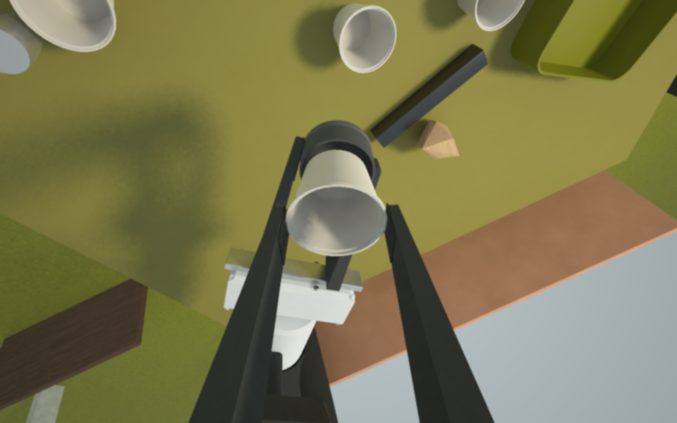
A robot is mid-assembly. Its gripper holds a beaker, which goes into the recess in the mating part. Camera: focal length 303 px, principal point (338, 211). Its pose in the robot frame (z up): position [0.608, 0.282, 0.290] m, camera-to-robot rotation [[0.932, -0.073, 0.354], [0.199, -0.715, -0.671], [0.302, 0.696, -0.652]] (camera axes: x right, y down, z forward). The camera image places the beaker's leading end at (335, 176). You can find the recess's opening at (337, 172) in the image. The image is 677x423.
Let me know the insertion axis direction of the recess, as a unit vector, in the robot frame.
[0.29, 0.00, -0.96]
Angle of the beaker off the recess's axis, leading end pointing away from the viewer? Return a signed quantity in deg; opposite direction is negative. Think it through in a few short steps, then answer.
If it were straight, the beaker would be seen about 37° from end-on
It's seen about 37° from end-on
Its back end leans 37 - 37 = 0°
Final answer: 0
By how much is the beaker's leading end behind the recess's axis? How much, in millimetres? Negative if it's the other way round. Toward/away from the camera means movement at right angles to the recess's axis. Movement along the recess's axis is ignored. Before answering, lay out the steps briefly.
Leading end at (335, 176), recess at (337, 172)
Gap along the axis ≈ 7.8 mm
Pushed straight in, it lands at (335, 169)
Its miss has a component of 3.7 px toward the viewer
Scale that way ≈ 1.35 px/mm
Offset = 3.7 / 1.35 = 2.7 mm
Final answer: -2.7
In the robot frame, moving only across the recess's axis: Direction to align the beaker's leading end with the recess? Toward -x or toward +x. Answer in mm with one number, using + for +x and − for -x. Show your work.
Move to the right ≈ 1.1 mm, along [0.94, 0.21, 0.28]
Move away from the viewer ≈ 2.8 mm, along [0.20, -0.98, 0.06]
x: 1.1 × 0.94 + 2.8 × 0.2 = 1.6 mm
Final answer: 1.6
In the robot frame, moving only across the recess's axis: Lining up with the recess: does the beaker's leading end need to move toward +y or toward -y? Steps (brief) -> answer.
Move to the right ≈ 1.1 mm, along [0.94, 0.21, 0.28]
Move away from the viewer ≈ 2.8 mm, along [0.20, -0.98, 0.06]
y: 1.1 × 0.21 + 2.8 × -0.98 = -2.5 mm
Final answer: -y
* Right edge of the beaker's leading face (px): (366, 176)
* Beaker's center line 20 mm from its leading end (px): (336, 199)
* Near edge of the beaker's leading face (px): (334, 149)
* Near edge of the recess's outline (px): (336, 141)
